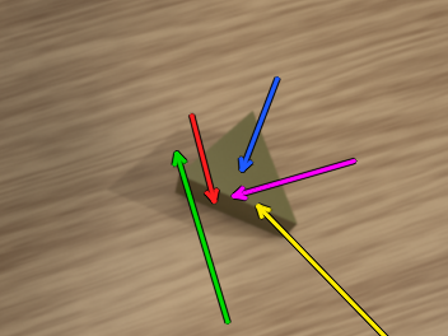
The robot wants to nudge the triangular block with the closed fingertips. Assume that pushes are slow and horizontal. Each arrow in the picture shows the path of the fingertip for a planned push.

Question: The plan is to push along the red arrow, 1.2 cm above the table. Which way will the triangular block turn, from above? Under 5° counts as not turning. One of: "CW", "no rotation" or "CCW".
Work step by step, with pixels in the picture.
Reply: The push goes from [191, 115] to [214, 201].
In the picture, it goes mostly down.
The center of mass is at [237, 178].
The push's line passes left of the center of mass.
Pushing down, left of the center of mass, turns it counterclockwise.
Answer: CCW
